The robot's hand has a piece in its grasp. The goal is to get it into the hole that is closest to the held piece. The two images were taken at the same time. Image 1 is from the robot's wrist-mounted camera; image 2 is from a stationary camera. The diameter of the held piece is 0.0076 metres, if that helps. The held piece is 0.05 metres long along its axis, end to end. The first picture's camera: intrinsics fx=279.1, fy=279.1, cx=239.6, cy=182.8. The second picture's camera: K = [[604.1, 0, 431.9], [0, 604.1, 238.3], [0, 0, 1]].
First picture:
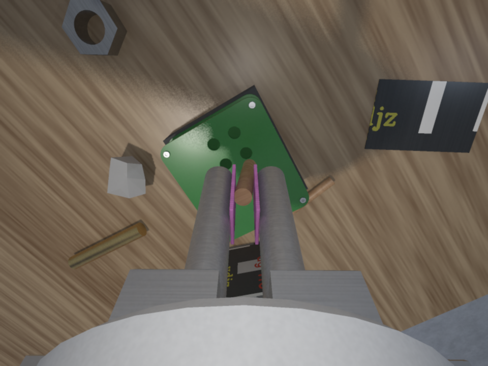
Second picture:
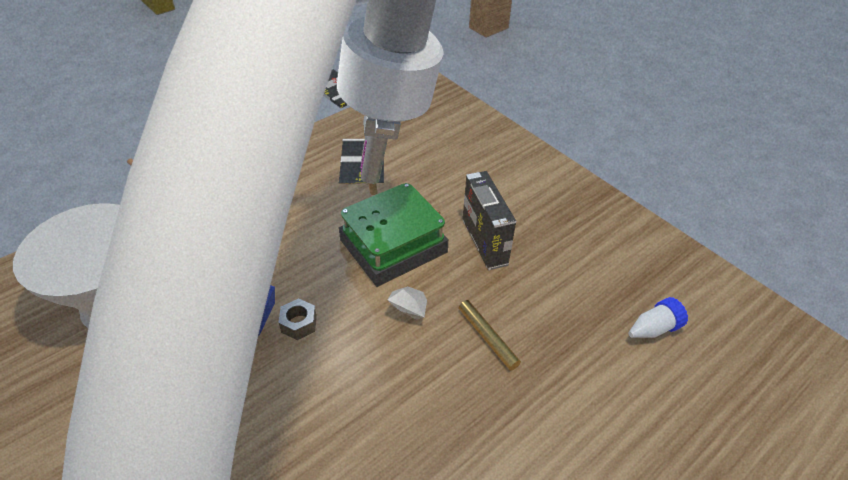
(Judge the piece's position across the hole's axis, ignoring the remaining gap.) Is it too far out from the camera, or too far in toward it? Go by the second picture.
Too far out from the camera, 2 mm.
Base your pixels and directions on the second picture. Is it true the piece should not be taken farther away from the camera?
Yes
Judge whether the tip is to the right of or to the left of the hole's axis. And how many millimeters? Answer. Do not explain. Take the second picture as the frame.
Left, 1 mm
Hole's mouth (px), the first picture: [246, 153]
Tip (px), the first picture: [249, 165]
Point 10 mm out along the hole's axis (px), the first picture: [246, 157]
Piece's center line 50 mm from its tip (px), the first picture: [242, 196]
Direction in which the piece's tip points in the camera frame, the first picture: [0.09, -0.31, 0.95]
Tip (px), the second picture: [373, 192]
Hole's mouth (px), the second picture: [375, 213]
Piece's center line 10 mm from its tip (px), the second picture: [372, 185]
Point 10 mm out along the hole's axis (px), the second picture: [375, 206]
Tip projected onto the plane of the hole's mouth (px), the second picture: [375, 211]
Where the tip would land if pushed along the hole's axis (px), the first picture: [249, 152]
